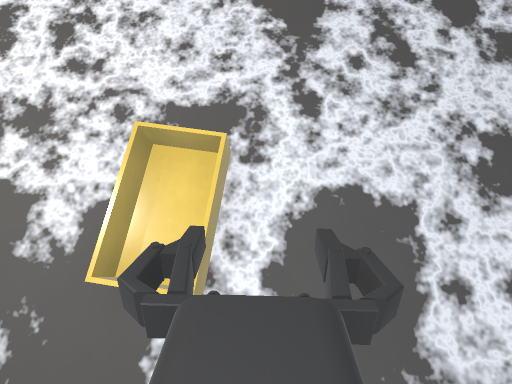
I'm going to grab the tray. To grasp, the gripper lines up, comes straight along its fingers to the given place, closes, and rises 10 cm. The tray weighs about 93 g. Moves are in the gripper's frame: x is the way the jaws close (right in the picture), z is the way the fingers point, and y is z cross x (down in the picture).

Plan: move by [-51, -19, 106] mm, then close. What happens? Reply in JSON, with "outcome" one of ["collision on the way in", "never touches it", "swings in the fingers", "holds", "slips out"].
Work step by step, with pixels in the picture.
Open fingertips: [170, 156] and [241, 158]
Their height above the table: 29 mm
Way in: clear.
The fingers overlap it by 21 mm from their tips.
Width at the pads: 4 mm
Once gripped, the pads press on it head-on.
Weight: about 93 g
Center of mass: [170, 208]
The pads can hold that.
Answer: {"outcome": "holds"}
